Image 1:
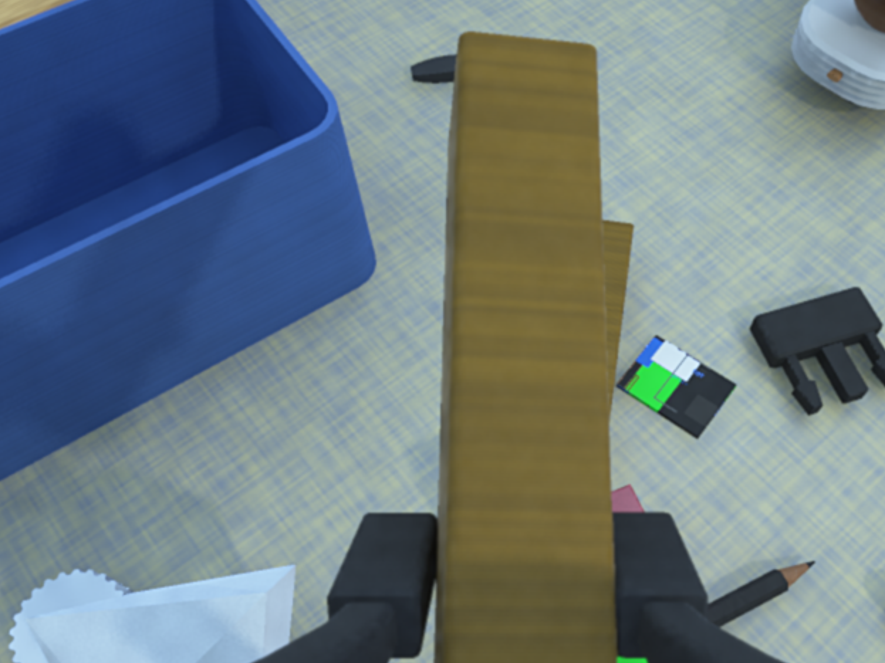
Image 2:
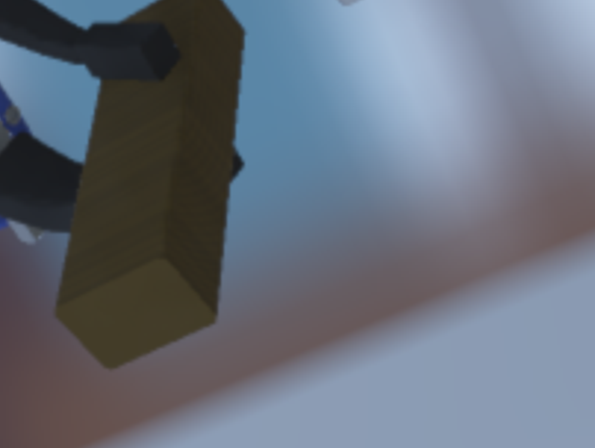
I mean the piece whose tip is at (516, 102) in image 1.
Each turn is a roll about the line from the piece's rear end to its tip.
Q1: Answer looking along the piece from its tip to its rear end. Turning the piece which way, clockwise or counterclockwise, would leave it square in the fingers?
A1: Clockwise
